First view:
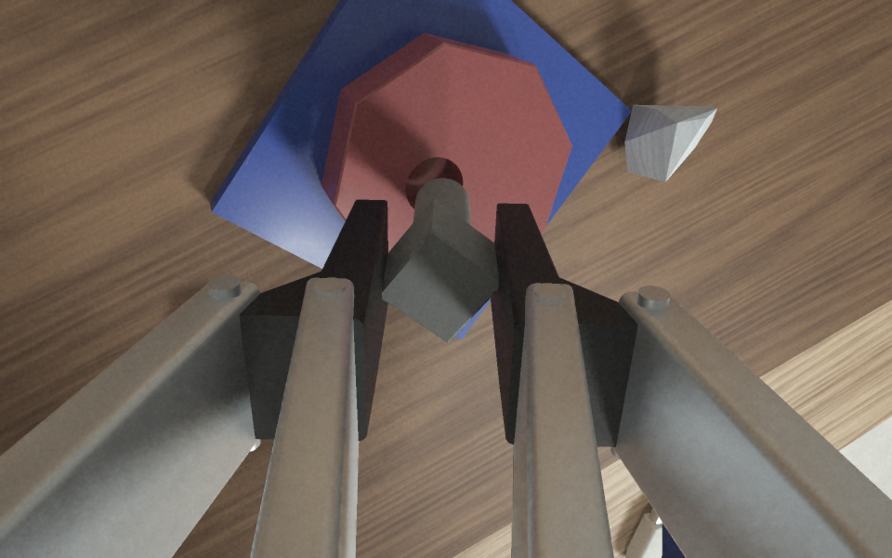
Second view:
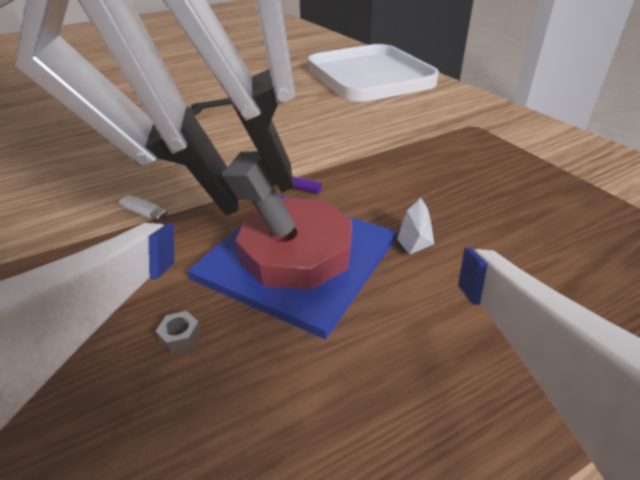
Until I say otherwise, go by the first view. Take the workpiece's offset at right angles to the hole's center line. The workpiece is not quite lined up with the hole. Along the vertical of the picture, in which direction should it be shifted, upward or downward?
Upward
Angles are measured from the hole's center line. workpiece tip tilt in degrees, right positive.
20.9
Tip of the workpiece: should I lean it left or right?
Left.
